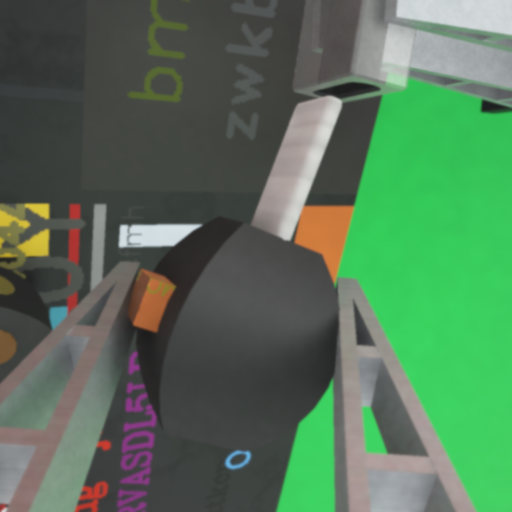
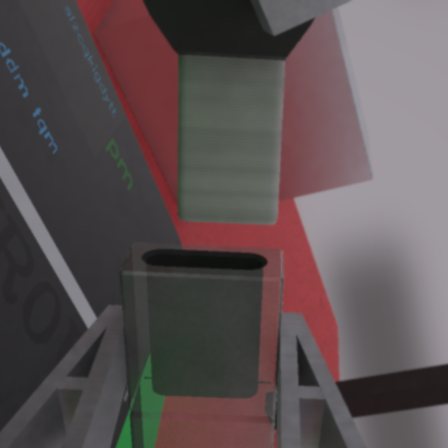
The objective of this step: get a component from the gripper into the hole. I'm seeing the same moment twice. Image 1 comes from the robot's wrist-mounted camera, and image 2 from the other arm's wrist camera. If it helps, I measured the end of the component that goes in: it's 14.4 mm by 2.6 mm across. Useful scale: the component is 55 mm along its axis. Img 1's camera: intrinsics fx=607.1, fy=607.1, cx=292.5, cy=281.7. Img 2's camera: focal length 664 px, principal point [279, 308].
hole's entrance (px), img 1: [344, 91]
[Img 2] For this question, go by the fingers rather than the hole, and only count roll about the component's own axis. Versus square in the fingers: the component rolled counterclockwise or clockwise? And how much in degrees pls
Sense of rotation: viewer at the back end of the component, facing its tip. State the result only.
clockwise, 23°
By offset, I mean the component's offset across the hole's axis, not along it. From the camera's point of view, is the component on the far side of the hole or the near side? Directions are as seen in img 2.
The far side
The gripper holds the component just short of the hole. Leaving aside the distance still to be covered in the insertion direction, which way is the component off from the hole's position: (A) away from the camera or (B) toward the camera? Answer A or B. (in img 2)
A
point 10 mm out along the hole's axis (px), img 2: [204, 190]
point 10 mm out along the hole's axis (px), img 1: [334, 151]
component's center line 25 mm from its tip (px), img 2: [232, 36]
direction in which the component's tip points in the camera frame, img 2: [-0.05, 0.96, 0.28]
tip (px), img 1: [318, 103]
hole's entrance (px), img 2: [204, 259]
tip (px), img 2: [227, 221]
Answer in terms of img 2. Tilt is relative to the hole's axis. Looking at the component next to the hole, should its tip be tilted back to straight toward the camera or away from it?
Its tip should be tilted back away from the camera.
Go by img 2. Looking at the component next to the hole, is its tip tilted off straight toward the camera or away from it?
Its tip is tilted off toward the camera.
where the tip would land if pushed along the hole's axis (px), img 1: [322, 81]
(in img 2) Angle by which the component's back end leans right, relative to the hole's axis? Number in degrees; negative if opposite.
+1
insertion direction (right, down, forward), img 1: [0.16, -0.98, -0.12]
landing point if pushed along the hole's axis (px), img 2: [227, 243]
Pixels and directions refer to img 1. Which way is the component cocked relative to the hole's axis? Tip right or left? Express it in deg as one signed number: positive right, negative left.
+12
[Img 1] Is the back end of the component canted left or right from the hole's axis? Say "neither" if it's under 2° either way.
left
